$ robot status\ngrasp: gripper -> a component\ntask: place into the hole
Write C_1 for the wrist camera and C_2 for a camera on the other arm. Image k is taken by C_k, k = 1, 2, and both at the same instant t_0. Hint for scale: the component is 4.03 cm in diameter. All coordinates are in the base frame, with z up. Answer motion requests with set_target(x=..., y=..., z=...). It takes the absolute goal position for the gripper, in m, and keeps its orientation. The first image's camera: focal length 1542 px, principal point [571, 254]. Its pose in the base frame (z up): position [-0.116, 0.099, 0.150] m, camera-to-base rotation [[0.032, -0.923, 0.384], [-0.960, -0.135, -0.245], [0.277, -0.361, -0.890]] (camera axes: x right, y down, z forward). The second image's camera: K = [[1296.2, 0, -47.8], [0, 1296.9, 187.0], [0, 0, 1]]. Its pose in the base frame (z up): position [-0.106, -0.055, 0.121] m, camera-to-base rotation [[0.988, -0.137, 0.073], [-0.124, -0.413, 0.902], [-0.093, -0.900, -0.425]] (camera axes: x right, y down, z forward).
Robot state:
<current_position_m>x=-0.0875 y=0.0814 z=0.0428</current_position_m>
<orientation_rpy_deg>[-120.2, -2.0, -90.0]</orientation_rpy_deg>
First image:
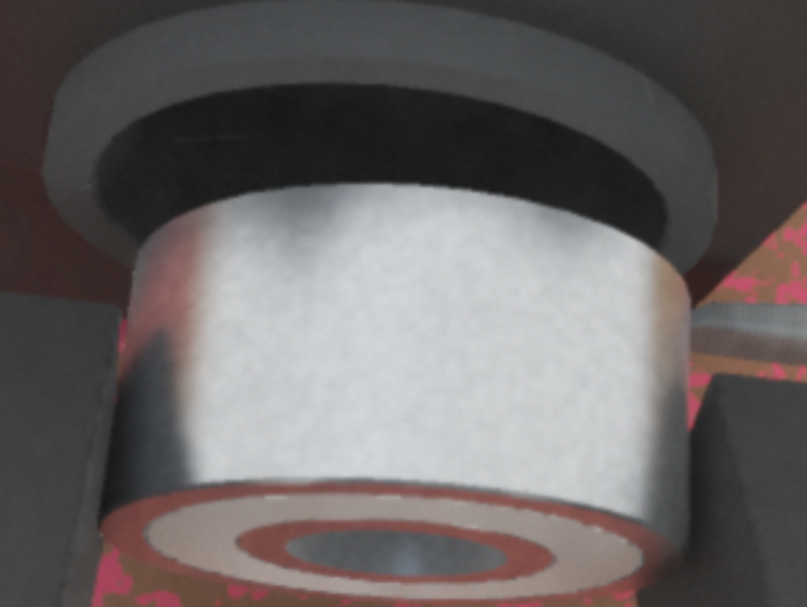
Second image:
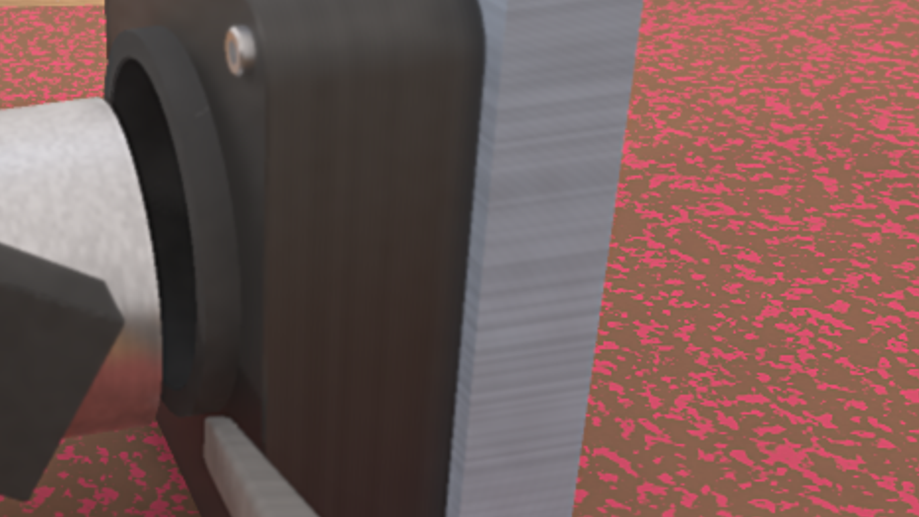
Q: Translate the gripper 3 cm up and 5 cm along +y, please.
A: set_target(x=-0.0875, y=0.1314, z=0.0728)

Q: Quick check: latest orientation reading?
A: [-120.2, -2.0, -90.0]

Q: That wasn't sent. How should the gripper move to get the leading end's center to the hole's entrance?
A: set_target(x=-0.0828, y=0.0846, z=0.0457)
